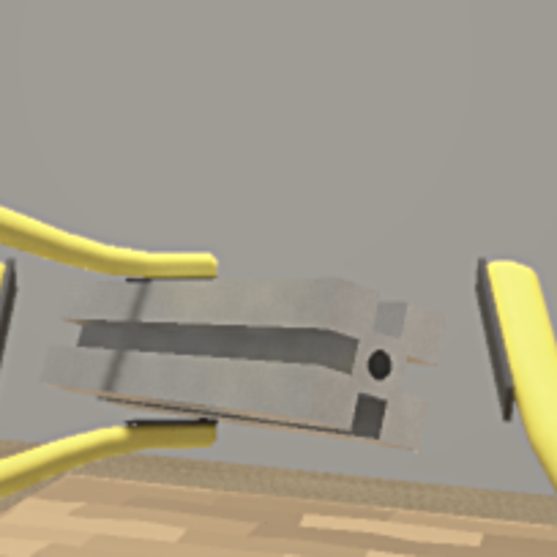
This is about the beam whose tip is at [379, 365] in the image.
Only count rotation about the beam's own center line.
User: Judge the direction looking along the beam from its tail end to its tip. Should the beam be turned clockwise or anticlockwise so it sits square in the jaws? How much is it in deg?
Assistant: 16.2 deg clockwise
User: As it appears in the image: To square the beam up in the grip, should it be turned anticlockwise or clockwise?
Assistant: Anticlockwise
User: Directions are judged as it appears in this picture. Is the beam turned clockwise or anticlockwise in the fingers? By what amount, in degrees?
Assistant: 16.2 deg clockwise
